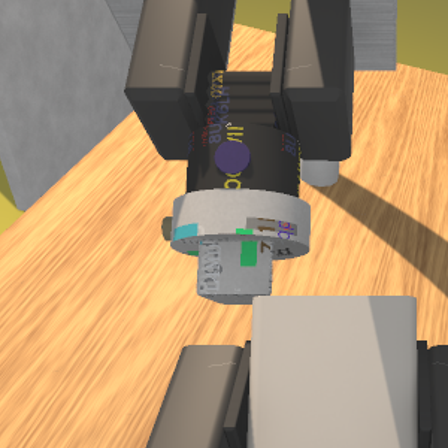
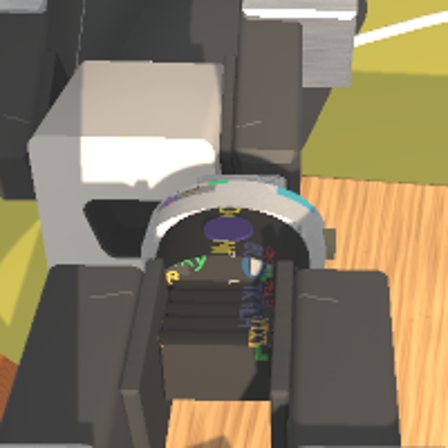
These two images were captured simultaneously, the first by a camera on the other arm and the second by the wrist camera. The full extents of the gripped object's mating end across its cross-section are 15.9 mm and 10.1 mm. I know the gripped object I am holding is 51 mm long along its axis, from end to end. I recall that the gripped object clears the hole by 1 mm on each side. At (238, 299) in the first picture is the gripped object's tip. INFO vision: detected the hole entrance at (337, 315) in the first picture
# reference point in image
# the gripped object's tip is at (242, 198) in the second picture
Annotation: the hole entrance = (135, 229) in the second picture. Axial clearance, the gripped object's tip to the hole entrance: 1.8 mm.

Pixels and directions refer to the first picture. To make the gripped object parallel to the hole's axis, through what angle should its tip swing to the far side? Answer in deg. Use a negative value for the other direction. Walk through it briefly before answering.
Tip at (238, 299)
50 mm back along its center line: (247, 89)
If it were straight, that would be at (247, 89)
The difference has a component of 0.0 px to the far side
At about 2.5 px/mm, that's 0.0 / 2.5 = 0.0 mm
Its rear end leans asin(0.0 / 50) = 0° that way
Answer: 0
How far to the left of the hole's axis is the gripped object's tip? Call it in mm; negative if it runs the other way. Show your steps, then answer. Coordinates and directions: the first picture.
Tip at (238, 299), hole at (337, 315)
Gap along the axis ≈ 1.8 mm
Pushed straight in, it lands at (238, 307)
Its miss has a component of 98.8 px left
Scale that way ≈ 4.52 px/mm
Offset = 98.8 / 4.52 = 21.9 mm
Answer: +21.9
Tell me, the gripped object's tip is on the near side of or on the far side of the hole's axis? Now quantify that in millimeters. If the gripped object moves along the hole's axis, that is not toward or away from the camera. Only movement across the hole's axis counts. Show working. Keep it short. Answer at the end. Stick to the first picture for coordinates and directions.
The first picture: tip at (238, 299), hole at (337, 315)
The second picture: tip at (242, 198), hole at (135, 229)
Let g be the gap along the axis, d the offset away from the first picture's camera, and s the offset to the right in the first picture
s ≈ -21.8 mm
In the first picture it looks 3.0 mm out along the axis: 0.98 g - 0.2 d - 0.02 s = 3.0
In the second picture it looks -11.9 mm out along the axis: 0.52 g + 0.73 d + 0.44 s = -11.9
Solving: g = 1.7 mm, d = -4.4 mm
Answer: Near side, 4.4 mm
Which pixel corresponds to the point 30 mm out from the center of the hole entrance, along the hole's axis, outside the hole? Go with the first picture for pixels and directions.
(339, 192)
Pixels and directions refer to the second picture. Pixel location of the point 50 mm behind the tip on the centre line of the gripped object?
(217, 367)
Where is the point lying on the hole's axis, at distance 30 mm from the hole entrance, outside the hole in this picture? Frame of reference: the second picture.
(103, 321)
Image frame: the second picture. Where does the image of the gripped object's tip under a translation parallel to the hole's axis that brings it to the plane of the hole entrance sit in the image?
(243, 193)
